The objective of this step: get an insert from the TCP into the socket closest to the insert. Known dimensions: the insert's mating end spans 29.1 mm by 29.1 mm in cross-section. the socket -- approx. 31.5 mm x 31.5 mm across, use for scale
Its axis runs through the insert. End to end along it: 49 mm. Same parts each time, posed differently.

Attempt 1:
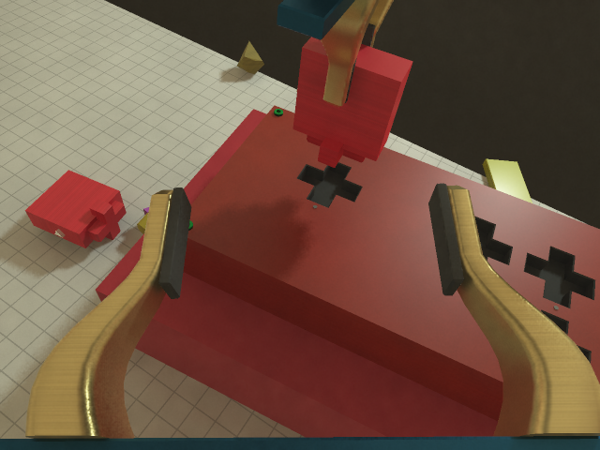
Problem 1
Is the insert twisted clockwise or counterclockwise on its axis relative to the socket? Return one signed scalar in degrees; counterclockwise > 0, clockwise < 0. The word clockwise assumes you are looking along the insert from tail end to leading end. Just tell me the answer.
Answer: 0
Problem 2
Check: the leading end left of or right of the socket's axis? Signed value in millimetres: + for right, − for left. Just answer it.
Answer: 0
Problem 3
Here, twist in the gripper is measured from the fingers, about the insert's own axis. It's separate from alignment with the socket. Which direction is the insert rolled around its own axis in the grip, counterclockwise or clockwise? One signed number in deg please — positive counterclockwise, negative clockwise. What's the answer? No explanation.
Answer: 0
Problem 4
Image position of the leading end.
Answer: (337, 146)
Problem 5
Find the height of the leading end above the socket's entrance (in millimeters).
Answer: 25

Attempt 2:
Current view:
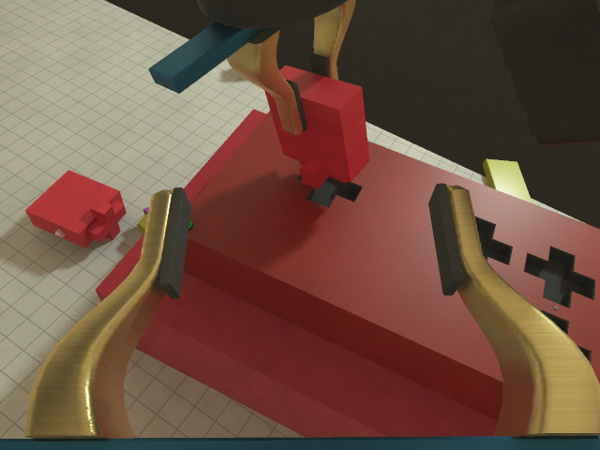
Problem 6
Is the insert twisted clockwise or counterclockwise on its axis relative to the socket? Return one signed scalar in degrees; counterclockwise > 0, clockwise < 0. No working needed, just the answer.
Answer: -13
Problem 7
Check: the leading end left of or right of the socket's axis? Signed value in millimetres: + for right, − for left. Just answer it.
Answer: -3
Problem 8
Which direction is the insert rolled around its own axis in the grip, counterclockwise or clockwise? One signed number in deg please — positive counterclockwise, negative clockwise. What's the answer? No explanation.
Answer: 3
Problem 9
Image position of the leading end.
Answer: (327, 168)
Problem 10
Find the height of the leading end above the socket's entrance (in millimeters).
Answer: 10

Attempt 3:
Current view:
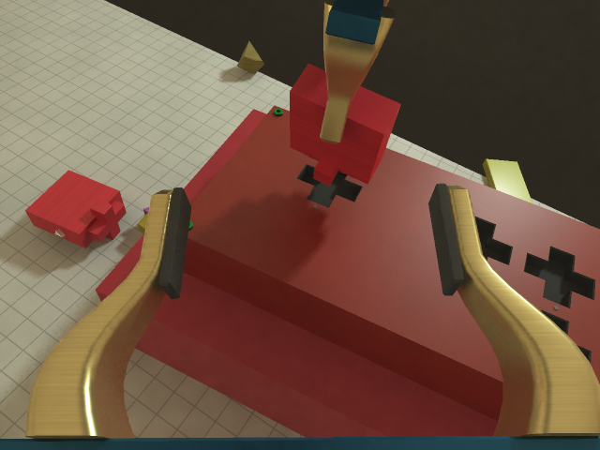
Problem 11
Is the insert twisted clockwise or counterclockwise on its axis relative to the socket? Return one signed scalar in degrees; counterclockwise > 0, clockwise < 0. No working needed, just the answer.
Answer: -3
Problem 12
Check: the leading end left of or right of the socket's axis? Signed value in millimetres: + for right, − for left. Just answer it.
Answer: 0
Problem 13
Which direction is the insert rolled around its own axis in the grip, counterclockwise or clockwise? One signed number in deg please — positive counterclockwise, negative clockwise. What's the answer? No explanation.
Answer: -16
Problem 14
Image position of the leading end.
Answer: (334, 160)
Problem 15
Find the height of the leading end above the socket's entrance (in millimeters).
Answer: 16

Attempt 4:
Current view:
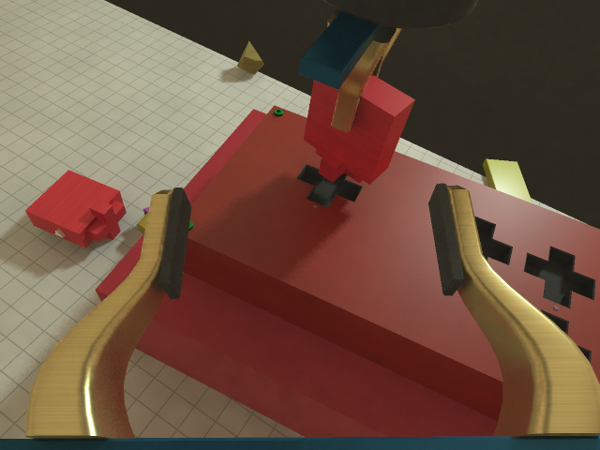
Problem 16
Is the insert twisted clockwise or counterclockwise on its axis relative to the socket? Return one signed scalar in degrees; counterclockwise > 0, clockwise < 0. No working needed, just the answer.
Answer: -15
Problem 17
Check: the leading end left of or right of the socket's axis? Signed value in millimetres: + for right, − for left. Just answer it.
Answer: 4
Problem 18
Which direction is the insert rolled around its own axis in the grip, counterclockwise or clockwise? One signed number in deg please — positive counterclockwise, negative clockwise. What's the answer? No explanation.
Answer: -15
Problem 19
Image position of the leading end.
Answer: (342, 164)
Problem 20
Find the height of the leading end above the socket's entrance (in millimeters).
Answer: 10

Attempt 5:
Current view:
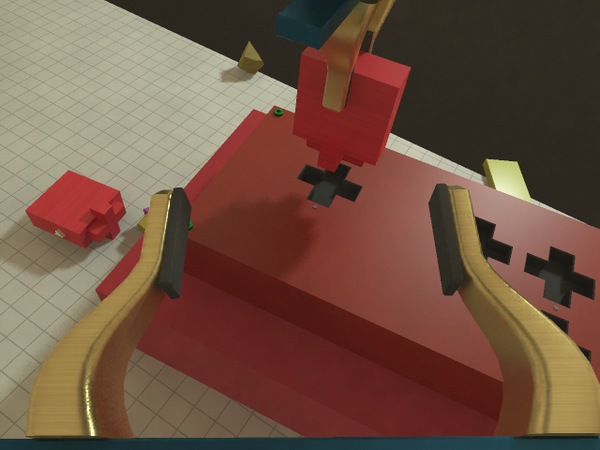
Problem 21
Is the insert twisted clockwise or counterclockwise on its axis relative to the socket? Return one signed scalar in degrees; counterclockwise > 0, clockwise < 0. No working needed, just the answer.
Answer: 0
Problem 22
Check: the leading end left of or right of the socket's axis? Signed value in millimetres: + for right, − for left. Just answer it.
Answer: 0
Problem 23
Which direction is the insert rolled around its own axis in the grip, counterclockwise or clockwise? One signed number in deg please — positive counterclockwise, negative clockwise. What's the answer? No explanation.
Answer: 0
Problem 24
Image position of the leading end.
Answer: (336, 151)
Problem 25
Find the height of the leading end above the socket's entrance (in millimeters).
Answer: 22

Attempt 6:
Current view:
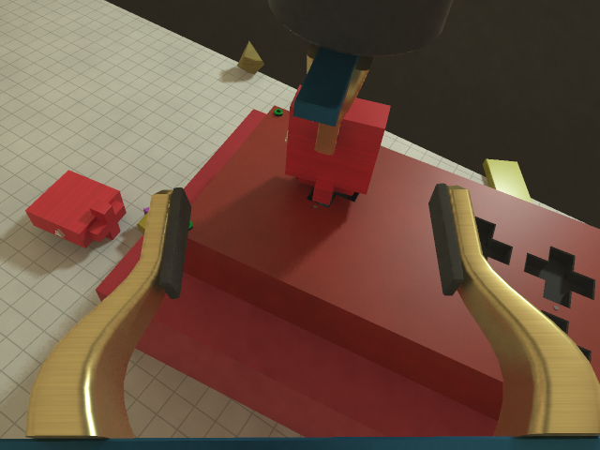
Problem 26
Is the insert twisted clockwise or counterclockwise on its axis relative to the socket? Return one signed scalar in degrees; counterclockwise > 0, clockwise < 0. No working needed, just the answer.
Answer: 10
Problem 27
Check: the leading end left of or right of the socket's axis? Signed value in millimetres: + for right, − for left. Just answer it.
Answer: -1
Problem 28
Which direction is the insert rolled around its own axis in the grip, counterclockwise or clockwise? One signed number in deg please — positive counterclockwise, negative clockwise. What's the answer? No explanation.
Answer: 0
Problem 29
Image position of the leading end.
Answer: (327, 183)
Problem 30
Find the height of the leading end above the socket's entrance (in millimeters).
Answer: 1

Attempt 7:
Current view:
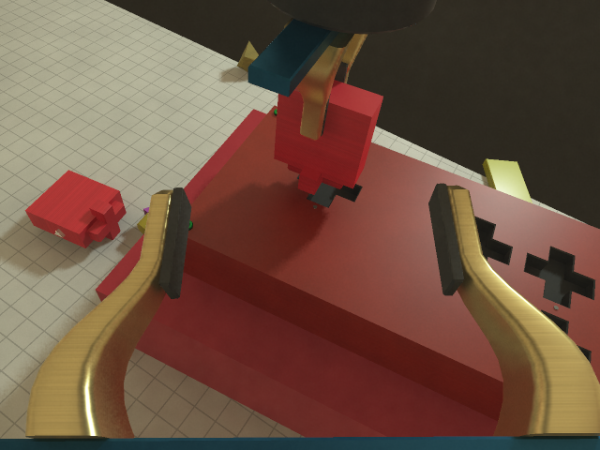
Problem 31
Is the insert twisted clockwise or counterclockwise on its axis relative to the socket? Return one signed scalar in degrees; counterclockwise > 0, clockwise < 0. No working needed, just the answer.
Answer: 1
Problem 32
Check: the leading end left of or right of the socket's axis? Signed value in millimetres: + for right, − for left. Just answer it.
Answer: -7
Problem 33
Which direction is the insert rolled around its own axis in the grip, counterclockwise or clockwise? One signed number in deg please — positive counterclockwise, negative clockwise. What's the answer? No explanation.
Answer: 0
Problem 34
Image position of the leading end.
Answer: (317, 174)
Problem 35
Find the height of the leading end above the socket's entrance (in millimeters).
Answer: 8

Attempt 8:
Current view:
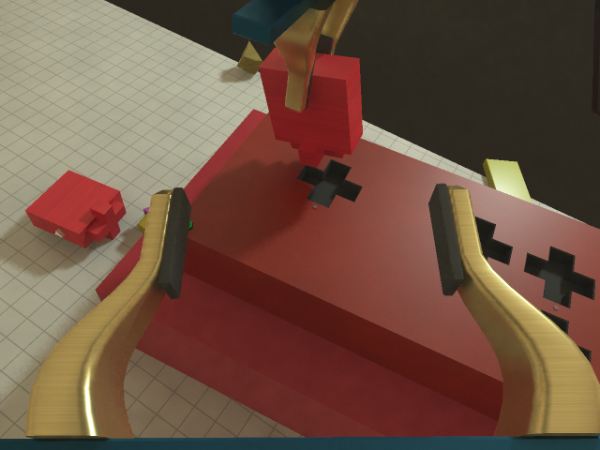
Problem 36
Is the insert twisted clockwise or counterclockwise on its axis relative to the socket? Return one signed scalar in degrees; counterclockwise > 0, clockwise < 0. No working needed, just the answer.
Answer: 0
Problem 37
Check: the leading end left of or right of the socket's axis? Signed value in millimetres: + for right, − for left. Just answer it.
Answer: -8
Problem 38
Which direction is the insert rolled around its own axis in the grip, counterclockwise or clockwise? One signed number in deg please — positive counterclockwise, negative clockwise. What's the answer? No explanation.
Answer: -1
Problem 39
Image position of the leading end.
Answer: (320, 147)
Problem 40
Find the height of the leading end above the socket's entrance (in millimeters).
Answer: 12
